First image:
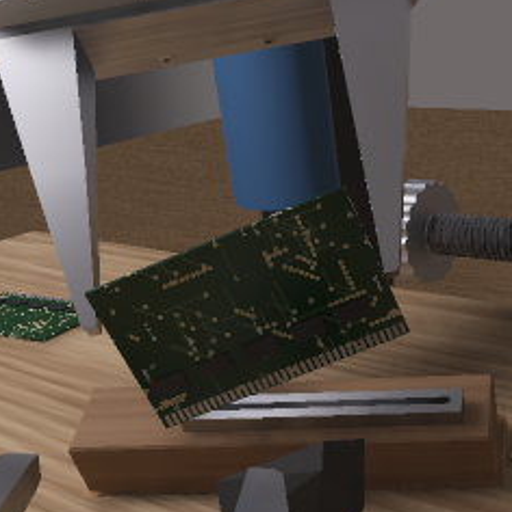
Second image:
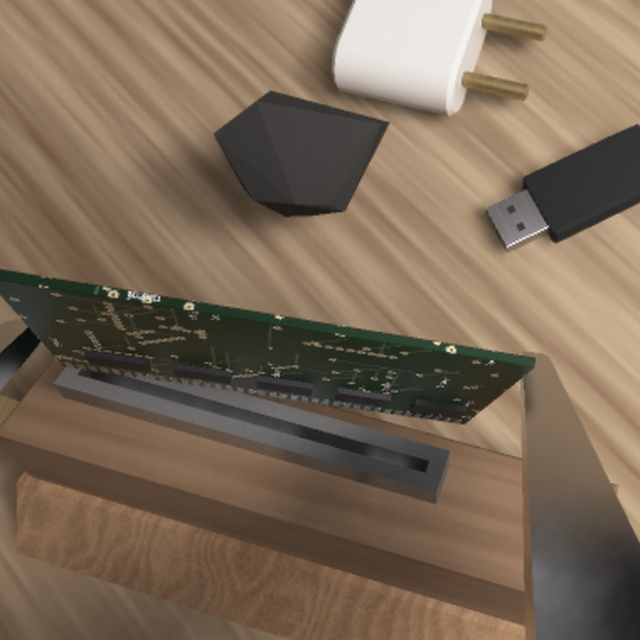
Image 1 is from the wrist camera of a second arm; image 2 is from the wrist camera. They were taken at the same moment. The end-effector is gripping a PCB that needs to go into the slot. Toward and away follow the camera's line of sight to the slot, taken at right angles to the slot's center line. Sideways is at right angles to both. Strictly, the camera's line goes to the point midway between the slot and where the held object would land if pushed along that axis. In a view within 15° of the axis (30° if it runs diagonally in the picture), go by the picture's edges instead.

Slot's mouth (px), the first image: (319, 404)
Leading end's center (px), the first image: (286, 380)
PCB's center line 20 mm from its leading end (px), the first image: (255, 321)
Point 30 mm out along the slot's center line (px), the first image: (298, 329)
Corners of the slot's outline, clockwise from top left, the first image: (196, 404), (448, 396), (447, 403), (194, 411)
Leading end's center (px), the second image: (275, 393)
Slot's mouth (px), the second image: (248, 416)
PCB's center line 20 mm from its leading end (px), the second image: (277, 367)
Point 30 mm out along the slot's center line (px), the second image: (219, 330)
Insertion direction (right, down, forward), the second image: [-0.06, 0.67, 0.74]
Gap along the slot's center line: 11.3 mm
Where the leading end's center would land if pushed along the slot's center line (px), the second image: (283, 422)
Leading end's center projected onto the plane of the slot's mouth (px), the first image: (295, 406)

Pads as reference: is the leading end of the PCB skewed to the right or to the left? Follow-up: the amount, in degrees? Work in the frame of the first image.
13 degrees right

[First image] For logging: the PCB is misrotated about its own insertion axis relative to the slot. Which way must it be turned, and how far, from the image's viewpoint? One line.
clockwise 13 degrees

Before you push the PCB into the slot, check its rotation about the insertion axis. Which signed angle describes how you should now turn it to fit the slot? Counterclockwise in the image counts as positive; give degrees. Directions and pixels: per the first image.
-13°

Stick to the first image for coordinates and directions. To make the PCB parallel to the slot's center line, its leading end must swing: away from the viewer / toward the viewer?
Away

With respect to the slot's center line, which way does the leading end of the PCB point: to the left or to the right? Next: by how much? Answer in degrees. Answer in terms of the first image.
10 degrees right
